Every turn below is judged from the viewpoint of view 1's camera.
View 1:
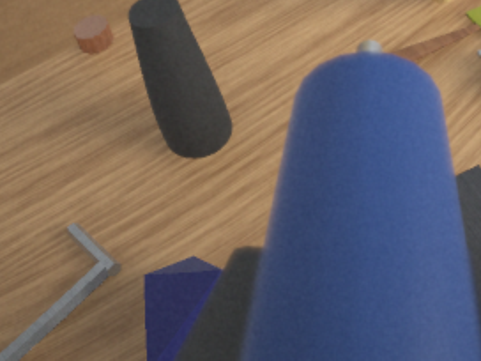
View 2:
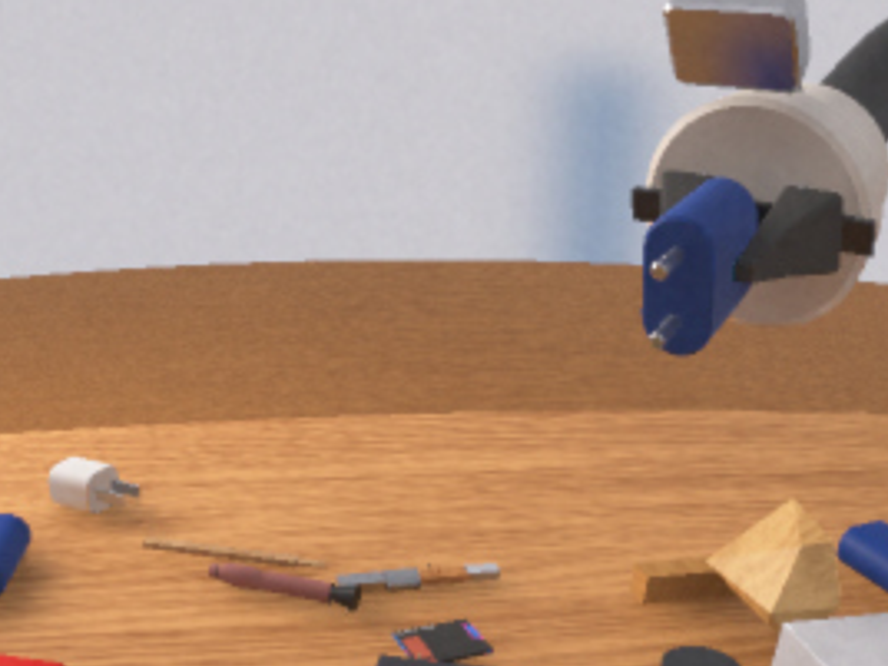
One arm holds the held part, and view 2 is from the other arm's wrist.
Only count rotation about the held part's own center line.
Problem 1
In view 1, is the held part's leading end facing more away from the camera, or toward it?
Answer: Away
